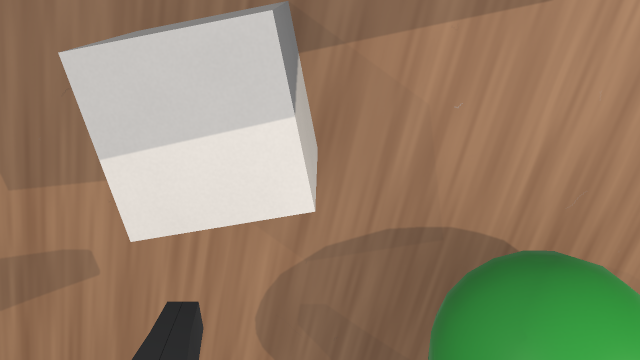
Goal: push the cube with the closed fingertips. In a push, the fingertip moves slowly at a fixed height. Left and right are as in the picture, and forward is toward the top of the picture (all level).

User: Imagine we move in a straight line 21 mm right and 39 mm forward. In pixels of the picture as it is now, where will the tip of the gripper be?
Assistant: (258, 173)

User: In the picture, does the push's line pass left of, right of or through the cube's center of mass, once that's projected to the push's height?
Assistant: Right of it

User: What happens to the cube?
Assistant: It slides, and turns counterclockwise by about 20° (seen from above).
